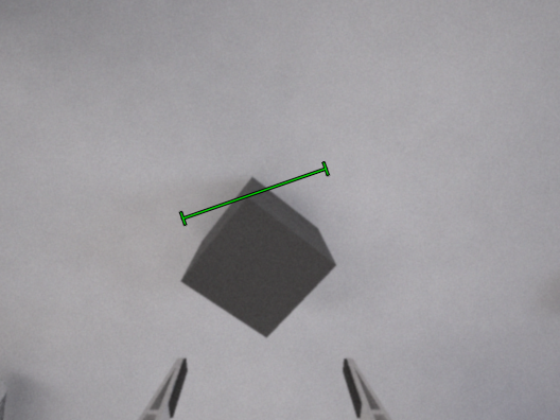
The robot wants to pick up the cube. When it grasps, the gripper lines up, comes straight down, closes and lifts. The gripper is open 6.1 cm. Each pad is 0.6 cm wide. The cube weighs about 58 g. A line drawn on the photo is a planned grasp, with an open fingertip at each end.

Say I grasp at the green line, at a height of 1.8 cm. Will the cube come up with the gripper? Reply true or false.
false
